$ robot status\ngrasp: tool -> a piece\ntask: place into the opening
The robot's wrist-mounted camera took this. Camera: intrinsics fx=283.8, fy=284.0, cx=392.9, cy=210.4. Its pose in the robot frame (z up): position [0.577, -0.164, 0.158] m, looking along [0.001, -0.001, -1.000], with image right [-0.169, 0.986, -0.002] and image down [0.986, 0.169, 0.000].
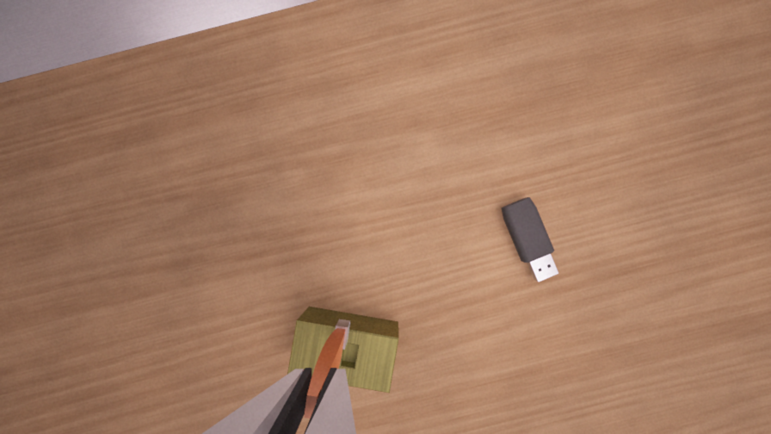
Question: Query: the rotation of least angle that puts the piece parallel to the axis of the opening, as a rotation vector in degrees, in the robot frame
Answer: [0, 0, 0]
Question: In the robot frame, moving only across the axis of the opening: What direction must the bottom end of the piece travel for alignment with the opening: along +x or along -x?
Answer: +x
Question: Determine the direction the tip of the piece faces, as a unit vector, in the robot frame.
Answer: [0.00, 0.00, -1.00]
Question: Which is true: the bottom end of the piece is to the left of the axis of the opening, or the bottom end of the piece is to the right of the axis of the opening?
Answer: left
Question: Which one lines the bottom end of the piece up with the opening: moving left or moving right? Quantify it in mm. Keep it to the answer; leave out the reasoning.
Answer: right, 6.8 mm
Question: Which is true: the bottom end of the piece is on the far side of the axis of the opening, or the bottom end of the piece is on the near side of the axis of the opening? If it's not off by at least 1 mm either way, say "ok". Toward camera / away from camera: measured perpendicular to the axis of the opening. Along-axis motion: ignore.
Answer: near side
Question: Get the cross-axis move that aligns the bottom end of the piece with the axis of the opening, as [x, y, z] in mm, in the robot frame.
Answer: [12.8, 4.7, 0.0]
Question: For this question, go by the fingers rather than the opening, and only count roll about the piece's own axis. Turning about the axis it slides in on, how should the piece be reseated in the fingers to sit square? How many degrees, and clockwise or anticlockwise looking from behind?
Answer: 8 degrees anticlockwise
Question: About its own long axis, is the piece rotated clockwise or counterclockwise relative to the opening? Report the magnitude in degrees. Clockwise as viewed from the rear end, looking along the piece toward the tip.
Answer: counterclockwise, 2°
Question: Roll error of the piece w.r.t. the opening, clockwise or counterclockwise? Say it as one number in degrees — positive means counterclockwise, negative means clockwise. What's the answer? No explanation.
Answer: 2
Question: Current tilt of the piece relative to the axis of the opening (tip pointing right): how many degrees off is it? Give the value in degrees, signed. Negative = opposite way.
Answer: 0
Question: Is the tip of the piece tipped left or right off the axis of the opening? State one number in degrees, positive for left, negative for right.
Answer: 0
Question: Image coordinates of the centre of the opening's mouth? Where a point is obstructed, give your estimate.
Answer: (349, 355)
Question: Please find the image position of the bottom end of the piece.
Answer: (343, 329)
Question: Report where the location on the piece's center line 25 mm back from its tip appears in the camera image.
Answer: (331, 357)
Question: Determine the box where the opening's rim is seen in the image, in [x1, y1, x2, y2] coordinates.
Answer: [340, 343, 358, 368]
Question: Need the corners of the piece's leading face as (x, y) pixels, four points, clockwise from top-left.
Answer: (339, 319), (350, 320), (347, 340), (336, 338)
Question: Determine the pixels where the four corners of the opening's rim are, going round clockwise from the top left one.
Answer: (344, 343), (358, 345), (354, 368), (340, 366)
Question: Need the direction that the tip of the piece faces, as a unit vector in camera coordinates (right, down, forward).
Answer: [0.00, 0.00, 1.00]
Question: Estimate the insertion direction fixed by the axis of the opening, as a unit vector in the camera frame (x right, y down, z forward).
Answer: [0.00, 0.00, 1.00]
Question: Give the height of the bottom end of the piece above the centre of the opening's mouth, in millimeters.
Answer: 2.2 mm
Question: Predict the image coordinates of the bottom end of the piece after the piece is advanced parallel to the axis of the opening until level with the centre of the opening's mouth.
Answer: (344, 327)
